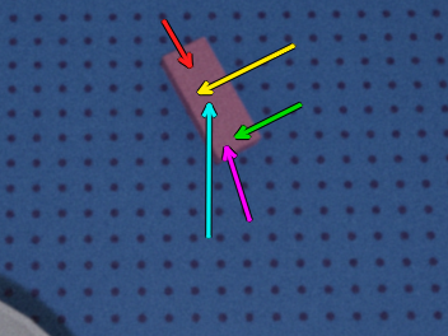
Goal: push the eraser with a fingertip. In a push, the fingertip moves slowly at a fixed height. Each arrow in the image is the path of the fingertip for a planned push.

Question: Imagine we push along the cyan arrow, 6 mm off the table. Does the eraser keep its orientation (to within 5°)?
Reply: No.
